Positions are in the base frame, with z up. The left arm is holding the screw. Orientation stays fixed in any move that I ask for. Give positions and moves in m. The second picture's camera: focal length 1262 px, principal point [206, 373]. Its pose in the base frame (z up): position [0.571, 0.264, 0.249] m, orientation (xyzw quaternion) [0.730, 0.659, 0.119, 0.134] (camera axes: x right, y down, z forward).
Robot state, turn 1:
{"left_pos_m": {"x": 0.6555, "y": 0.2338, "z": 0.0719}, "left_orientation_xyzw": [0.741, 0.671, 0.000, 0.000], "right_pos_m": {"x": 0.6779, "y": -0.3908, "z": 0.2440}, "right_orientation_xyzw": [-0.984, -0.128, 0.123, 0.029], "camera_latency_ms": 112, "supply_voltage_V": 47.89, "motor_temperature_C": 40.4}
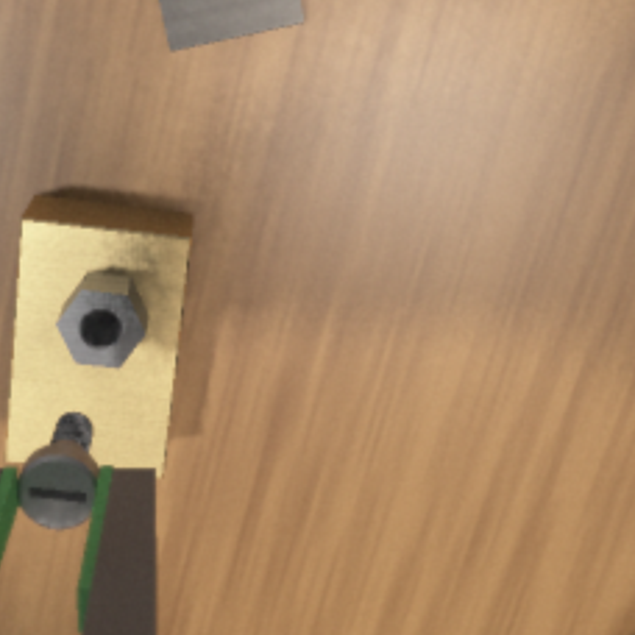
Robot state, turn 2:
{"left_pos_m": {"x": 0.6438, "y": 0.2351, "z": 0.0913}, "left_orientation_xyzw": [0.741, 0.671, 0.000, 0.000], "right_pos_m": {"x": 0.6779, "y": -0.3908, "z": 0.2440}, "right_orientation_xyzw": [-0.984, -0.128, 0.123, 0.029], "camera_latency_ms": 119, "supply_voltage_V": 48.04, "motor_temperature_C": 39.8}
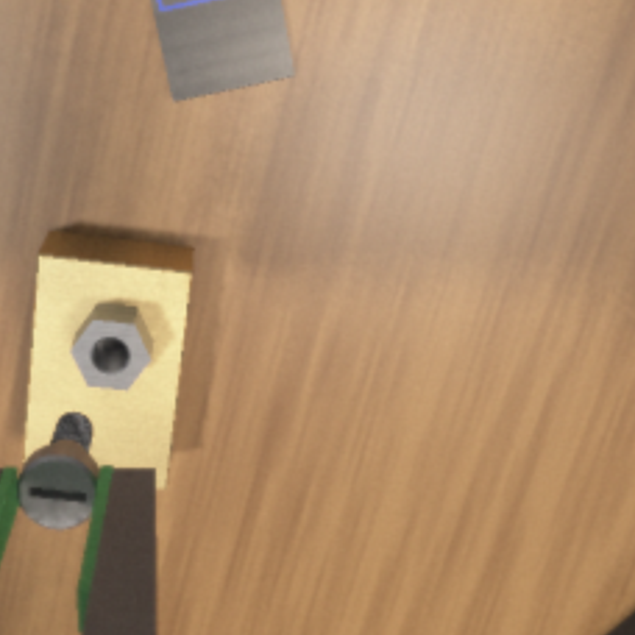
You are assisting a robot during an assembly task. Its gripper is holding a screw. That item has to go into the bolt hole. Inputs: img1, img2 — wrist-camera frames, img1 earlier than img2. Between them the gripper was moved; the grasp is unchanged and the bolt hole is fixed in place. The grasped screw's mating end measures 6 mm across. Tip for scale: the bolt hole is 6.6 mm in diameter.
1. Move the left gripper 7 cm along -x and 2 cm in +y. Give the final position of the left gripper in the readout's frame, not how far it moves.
{"x": 0.5738, "y": 0.2551, "z": 0.0913}
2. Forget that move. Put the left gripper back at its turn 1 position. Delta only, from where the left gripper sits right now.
{"x": 0.0117, "y": -0.0013, "z": -0.0194}
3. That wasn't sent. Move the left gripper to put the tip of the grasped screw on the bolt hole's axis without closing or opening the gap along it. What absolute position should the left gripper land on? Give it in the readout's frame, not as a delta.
{"x": 0.6477, "y": 0.2369, "z": 0.0913}
